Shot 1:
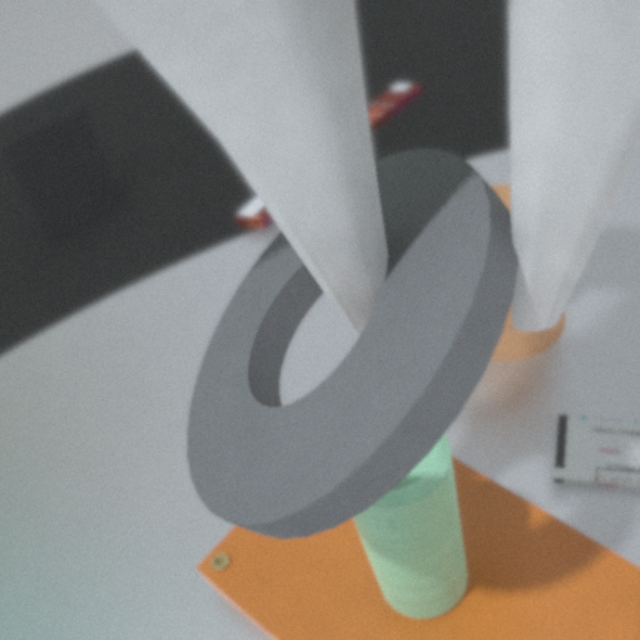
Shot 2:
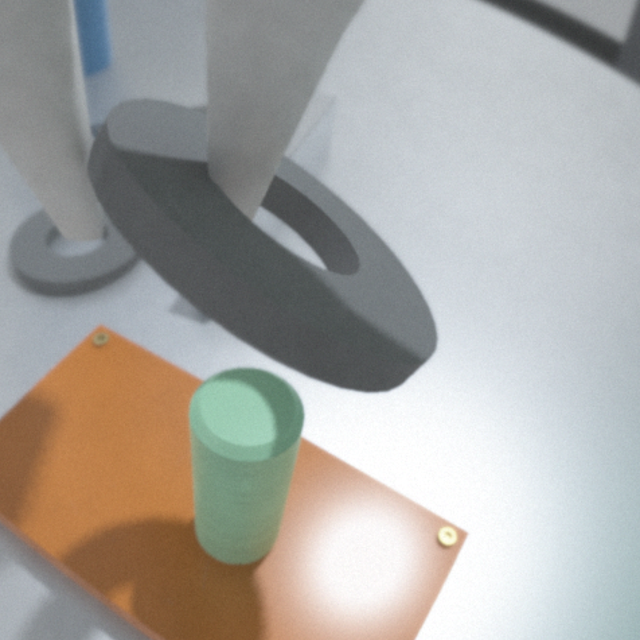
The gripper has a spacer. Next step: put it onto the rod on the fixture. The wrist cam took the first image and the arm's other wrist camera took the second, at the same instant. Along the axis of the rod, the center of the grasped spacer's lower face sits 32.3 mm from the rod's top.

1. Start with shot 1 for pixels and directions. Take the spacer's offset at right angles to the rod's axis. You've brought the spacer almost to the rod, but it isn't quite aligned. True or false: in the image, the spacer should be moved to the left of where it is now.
False
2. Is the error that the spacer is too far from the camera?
No
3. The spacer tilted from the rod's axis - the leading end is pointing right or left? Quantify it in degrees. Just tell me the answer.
34° right
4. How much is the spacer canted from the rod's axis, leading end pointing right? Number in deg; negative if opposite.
+34
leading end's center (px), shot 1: (341, 338)
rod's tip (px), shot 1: (390, 450)
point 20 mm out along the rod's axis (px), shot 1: (371, 371)
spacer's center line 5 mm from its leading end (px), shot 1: (315, 320)
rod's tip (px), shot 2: (247, 405)
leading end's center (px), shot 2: (264, 242)
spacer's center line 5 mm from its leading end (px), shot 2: (284, 216)
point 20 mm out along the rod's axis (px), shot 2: (253, 327)
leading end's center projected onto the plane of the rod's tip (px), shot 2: (253, 381)
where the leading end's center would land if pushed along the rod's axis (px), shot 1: (380, 475)
